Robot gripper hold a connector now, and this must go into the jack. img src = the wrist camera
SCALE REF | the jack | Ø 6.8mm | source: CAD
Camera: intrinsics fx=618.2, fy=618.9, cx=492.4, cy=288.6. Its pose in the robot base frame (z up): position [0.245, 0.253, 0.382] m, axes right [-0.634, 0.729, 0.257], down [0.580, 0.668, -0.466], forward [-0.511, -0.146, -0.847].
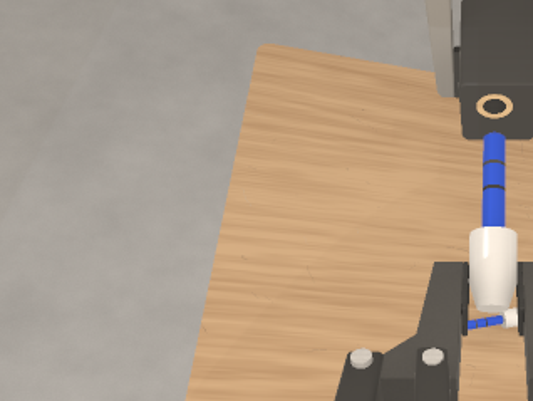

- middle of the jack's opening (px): (494, 106)
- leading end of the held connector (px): (494, 136)
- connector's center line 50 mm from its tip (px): (492, 306)
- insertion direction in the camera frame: [0.00, -0.92, 0.38]
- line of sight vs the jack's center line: 51.0°
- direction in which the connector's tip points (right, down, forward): [0.01, -0.96, 0.28]
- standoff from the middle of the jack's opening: 10 mm
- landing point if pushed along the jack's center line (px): (494, 106)
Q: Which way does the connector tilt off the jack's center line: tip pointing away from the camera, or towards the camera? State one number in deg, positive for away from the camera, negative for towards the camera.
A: -6.5
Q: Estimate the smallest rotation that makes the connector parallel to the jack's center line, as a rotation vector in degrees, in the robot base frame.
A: [4, -5, -1]
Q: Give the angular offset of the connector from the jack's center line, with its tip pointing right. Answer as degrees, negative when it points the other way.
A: 0.6
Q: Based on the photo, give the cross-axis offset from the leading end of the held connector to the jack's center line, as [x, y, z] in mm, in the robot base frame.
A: [0.0, 0.0, -0.1]
